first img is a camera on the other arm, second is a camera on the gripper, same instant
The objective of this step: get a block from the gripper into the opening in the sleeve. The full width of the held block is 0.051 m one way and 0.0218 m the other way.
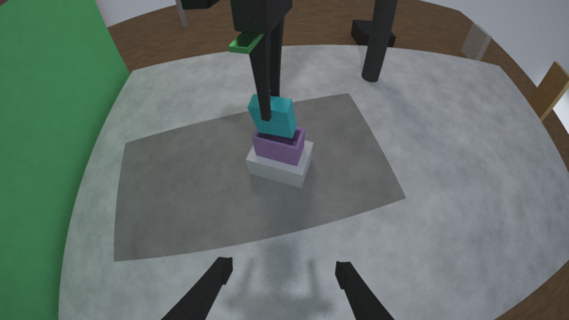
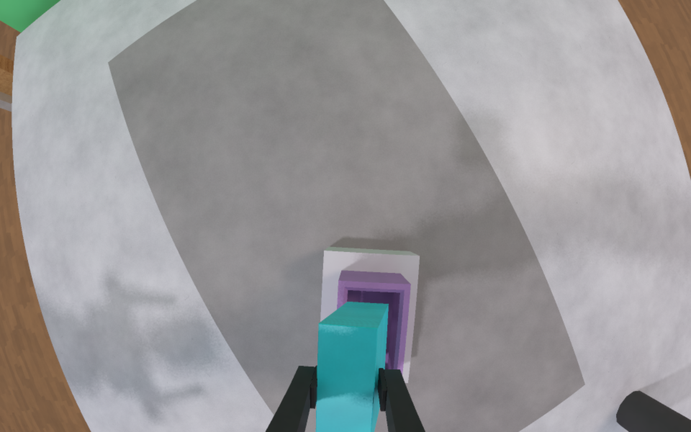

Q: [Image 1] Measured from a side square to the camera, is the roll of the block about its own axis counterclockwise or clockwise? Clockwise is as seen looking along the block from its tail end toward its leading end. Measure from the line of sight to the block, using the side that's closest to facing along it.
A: clockwise
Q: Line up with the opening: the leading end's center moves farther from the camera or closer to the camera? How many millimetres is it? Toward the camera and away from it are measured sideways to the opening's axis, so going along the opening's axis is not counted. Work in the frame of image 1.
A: farther, 2.9 mm
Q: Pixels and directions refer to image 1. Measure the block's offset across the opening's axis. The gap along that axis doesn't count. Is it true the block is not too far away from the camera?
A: Yes
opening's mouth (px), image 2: x=370, y=341
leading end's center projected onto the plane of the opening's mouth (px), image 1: x=278, y=134
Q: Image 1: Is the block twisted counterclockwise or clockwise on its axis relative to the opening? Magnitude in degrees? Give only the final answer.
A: counterclockwise, 1°
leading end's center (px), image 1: x=277, y=129
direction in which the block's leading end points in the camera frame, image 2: [0.17, 0.10, 0.98]
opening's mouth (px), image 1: x=278, y=132
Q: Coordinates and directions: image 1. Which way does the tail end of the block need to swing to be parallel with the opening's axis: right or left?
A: right
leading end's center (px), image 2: x=365, y=348
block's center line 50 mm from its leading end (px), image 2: x=349, y=381
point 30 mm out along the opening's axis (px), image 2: x=373, y=361
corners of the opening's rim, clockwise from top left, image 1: x=264, y=121, x=300, y=130, x=294, y=145, x=256, y=135
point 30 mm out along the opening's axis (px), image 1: x=277, y=119
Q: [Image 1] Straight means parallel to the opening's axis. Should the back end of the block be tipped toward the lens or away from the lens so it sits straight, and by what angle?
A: Away from the lens, 7°
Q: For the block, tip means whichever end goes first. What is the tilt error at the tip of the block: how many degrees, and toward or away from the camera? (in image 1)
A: 7° away from the camera
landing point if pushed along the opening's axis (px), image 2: x=365, y=341
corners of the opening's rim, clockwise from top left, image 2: x=347, y=290, x=400, y=293, x=391, y=388, x=341, y=386
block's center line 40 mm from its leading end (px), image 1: x=272, y=112
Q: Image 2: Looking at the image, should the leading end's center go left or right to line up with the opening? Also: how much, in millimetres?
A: right, 3.2 mm
